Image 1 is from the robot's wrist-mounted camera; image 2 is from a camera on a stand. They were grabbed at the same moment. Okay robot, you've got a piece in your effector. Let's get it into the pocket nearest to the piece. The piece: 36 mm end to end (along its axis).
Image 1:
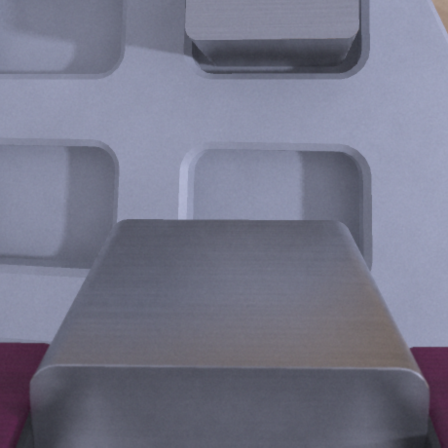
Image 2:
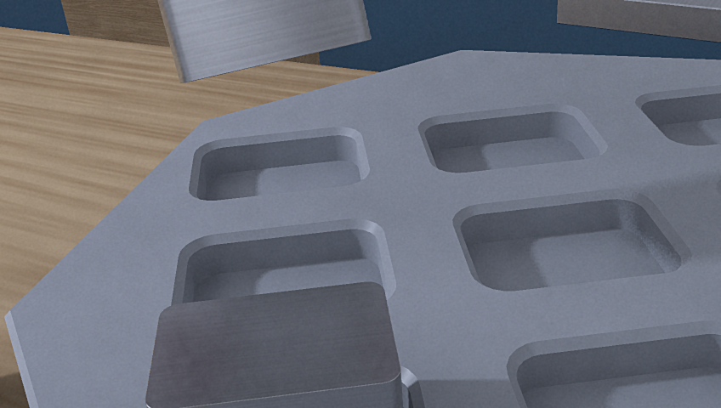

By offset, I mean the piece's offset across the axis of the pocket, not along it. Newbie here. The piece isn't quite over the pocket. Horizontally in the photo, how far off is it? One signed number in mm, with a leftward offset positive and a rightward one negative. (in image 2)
-5.5 mm

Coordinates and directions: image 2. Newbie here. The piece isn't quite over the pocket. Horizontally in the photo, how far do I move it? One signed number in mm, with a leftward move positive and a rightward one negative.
+5.5 mm

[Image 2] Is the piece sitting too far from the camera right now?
Yes

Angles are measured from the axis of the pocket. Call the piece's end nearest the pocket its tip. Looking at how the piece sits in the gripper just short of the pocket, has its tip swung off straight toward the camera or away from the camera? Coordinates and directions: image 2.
Its tip has swung 18° toward the camera.

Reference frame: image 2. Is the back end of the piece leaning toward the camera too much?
No

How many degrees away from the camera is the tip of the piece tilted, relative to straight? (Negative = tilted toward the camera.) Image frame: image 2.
-18°

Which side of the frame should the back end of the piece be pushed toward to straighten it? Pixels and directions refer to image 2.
Right

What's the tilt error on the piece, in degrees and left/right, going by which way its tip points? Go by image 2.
6° right
